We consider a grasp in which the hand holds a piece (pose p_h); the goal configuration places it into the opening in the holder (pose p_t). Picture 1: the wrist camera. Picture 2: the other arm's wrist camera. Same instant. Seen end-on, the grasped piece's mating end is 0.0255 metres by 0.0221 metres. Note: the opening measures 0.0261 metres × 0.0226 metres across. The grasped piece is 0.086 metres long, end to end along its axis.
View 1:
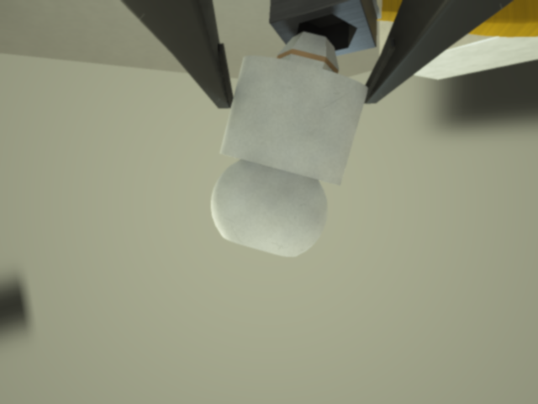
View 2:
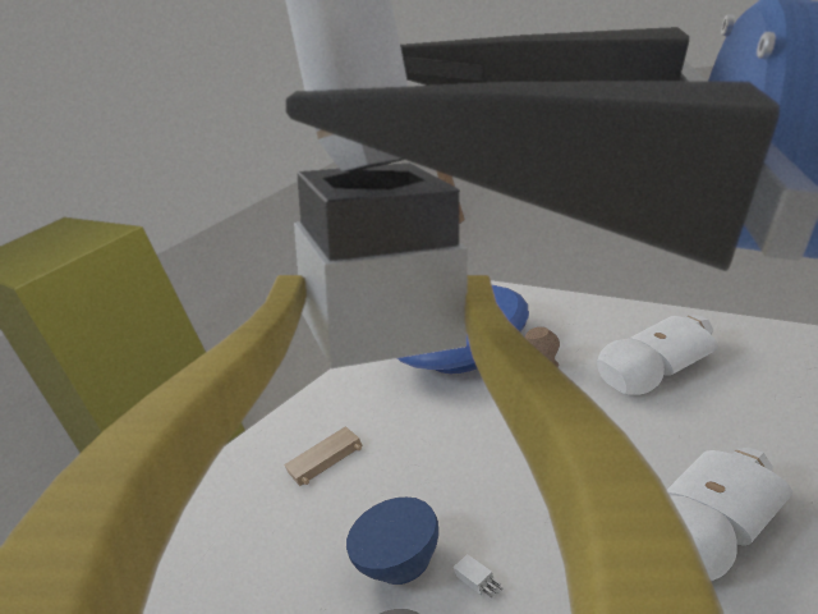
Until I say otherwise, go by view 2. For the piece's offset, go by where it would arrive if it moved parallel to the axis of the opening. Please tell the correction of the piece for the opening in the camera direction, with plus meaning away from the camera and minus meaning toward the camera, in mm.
-4.4 mm
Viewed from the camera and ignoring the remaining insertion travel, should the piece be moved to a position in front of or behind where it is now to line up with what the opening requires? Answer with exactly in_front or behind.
in_front
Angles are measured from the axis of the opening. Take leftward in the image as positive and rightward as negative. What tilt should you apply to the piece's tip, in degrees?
9.7°
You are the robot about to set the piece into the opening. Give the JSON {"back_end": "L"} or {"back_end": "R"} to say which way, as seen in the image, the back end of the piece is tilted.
{"back_end": "L"}
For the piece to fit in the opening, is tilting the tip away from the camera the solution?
Yes
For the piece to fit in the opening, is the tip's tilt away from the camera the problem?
No
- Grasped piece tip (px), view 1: [313, 42]
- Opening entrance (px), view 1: [324, 36]
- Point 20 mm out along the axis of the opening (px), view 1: [322, 83]
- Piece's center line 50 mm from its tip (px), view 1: [281, 163]
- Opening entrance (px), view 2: [373, 179]
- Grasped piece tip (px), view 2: [374, 165]
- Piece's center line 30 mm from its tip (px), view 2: [349, 41]
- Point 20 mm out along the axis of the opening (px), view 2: [370, 93]
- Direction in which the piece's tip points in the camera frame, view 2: [0.20, 0.97, 0.14]
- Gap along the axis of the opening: 0.0026 m
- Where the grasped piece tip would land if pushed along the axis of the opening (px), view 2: [374, 175]
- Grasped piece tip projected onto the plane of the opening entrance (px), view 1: [313, 36]
